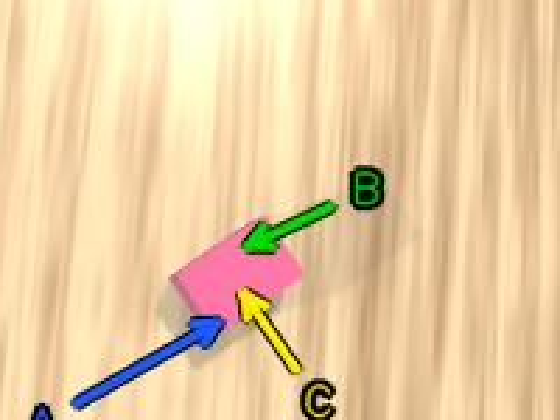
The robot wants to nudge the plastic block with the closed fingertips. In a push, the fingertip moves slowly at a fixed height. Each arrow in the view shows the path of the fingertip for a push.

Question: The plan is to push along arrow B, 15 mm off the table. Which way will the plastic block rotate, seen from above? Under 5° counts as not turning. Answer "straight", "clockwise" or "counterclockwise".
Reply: counterclockwise
